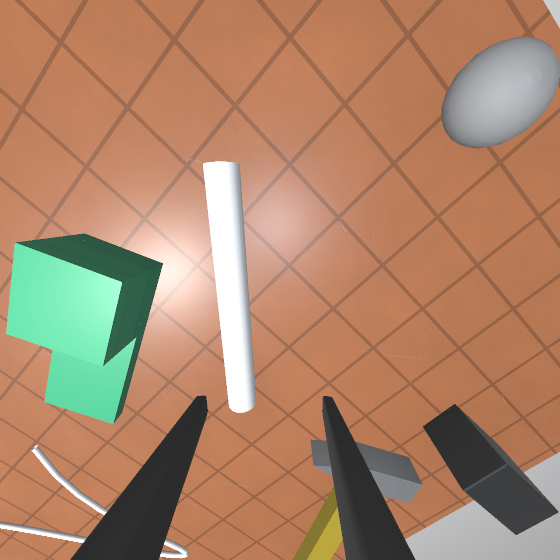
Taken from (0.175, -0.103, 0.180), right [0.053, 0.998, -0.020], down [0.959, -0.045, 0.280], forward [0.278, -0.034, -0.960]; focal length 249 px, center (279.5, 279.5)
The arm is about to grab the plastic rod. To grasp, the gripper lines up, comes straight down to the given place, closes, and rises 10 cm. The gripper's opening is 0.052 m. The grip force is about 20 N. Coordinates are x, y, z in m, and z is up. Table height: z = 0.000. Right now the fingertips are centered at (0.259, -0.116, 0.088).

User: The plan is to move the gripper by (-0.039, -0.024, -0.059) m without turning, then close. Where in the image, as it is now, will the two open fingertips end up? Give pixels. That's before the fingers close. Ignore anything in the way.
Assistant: (190, 284) and (271, 284)

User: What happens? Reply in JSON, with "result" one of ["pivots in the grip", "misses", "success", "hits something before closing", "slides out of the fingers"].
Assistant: {"result": "misses"}

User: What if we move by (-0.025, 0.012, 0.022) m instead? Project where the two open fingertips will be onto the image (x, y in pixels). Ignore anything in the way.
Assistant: (214, 390) and (368, 390)

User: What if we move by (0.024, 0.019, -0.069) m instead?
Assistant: (264, 358) and (334, 358)
